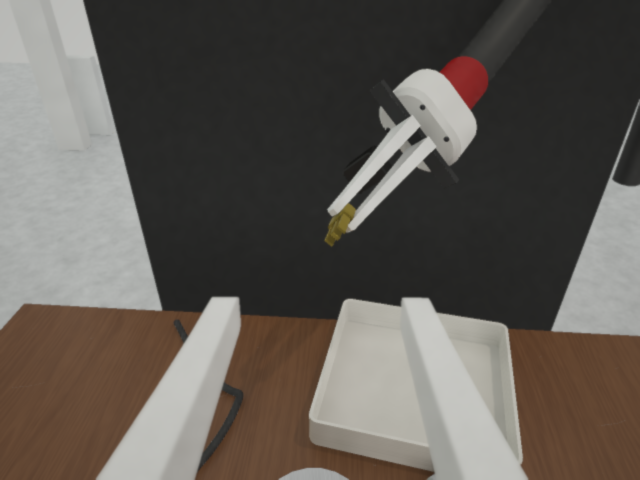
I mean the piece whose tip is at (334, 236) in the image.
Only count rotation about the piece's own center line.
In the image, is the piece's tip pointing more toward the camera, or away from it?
toward

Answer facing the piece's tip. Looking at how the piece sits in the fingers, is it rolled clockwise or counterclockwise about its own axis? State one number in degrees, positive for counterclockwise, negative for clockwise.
10
